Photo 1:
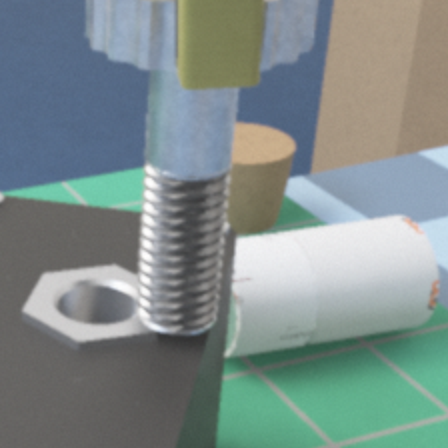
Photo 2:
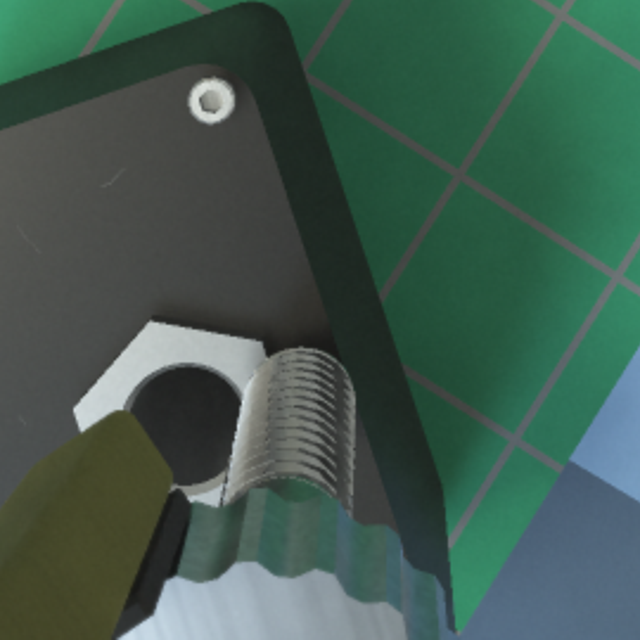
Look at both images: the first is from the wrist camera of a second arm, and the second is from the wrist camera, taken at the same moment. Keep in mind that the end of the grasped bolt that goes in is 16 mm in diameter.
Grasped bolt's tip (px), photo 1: (176, 315)
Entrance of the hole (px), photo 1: (97, 301)
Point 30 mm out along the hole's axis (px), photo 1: (102, 165)
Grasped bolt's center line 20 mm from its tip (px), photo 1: (182, 226)
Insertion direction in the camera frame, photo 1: [0.03, 0.87, 0.49]
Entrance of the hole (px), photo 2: (185, 429)
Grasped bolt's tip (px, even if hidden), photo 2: (299, 400)
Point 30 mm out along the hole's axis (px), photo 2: (142, 559)
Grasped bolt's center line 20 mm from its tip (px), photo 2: (289, 479)
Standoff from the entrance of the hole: 0.3 mm
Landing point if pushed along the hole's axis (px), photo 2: (299, 399)
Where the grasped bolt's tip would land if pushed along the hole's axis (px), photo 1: (175, 316)

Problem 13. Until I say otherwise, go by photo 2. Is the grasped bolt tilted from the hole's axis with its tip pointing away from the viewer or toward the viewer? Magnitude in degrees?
Toward, 0.6°

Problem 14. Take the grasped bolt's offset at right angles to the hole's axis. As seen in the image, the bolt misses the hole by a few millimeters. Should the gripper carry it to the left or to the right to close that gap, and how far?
To the left, 14.5 mm

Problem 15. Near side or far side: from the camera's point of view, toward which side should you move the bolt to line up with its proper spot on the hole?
Far side

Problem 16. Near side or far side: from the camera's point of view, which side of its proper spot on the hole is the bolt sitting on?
Near side

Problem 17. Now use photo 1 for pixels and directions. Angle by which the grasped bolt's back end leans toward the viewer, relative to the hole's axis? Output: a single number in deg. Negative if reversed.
0.9
